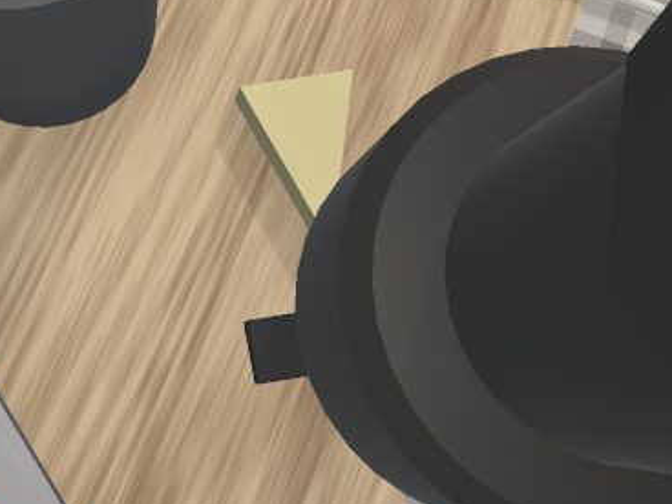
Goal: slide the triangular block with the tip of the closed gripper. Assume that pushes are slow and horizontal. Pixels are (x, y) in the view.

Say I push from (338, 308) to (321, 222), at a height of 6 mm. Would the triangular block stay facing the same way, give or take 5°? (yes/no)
yes
